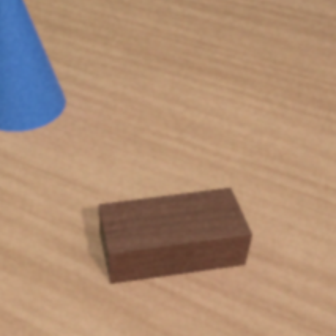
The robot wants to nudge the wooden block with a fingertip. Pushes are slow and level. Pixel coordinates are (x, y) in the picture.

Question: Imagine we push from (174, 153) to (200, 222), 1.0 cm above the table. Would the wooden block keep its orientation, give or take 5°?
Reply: No.
